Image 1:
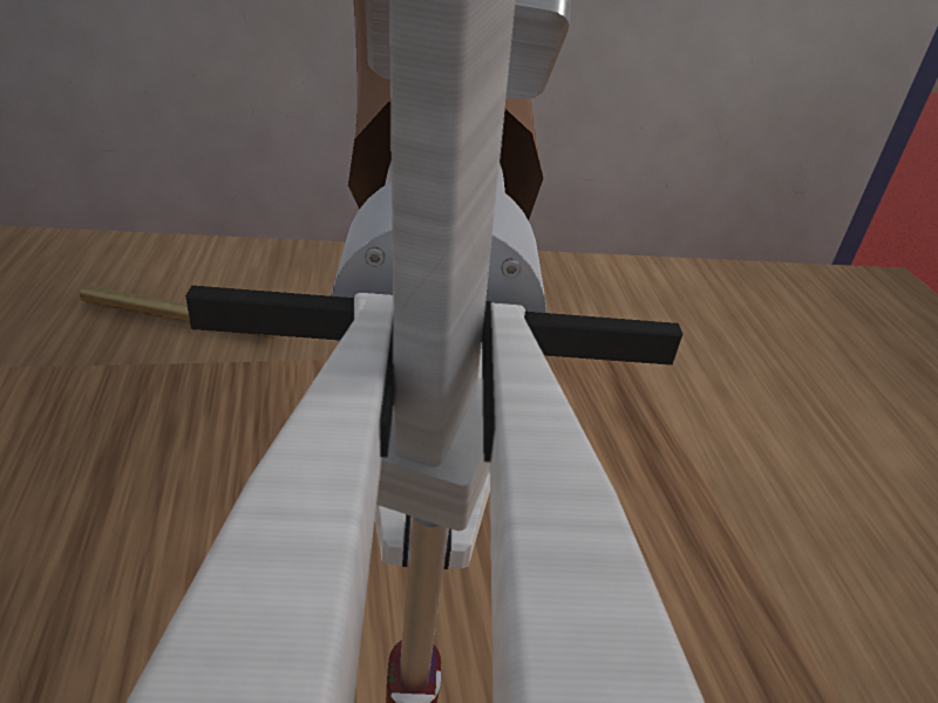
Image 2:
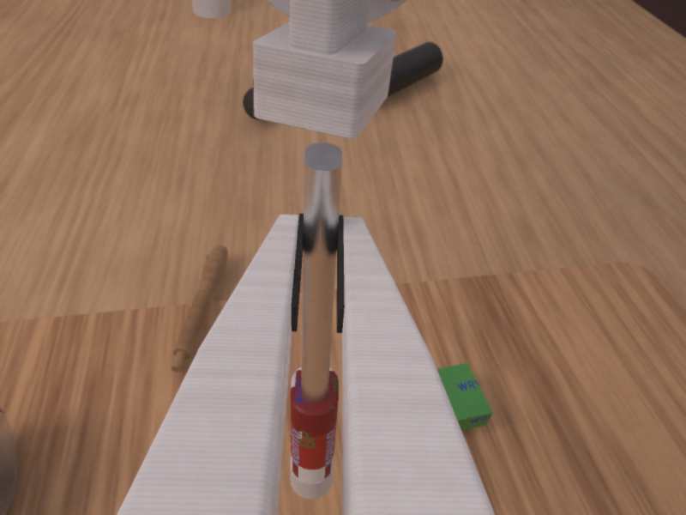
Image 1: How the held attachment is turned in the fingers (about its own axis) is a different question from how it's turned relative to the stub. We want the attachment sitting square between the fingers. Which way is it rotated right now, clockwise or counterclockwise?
Right now it's rotated clockwise, by 18.5°.

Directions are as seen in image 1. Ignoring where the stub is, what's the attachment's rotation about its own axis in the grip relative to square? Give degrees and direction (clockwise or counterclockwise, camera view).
18.5° clockwise

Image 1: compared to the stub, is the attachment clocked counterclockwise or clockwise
clockwise

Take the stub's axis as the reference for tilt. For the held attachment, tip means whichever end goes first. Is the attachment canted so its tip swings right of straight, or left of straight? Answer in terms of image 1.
Right
